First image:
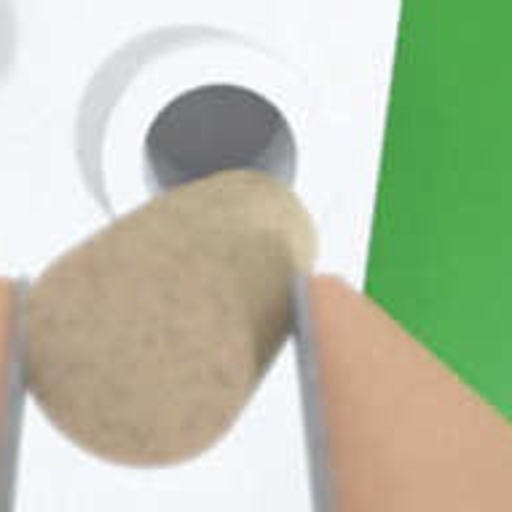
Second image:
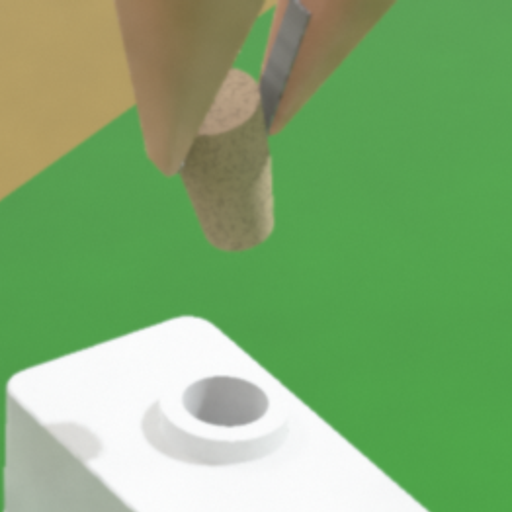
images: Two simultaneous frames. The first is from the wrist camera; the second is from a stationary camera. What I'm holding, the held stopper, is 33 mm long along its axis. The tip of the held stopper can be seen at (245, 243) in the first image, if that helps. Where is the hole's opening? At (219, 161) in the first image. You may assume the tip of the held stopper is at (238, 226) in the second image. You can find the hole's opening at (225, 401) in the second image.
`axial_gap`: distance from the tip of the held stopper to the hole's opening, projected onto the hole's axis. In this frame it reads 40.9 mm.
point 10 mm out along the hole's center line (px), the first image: (222, 180)
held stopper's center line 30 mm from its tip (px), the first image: (145, 342)
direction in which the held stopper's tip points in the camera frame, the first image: [0.29, -0.30, 0.91]
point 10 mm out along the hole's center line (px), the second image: (228, 360)
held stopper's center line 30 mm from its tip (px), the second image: (213, 112)
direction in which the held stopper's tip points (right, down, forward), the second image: [0.10, 0.63, 0.77]
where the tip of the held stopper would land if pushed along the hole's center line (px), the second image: (226, 397)
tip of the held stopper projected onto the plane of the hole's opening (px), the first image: (228, 152)
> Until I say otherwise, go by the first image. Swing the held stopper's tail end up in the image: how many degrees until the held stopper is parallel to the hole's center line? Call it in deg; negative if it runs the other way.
1
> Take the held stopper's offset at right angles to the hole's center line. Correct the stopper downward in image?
Yes
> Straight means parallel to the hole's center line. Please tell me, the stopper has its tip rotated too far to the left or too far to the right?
Too far to the right.
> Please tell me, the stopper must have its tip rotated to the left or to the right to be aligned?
To the left.
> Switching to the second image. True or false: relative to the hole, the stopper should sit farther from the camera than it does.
False
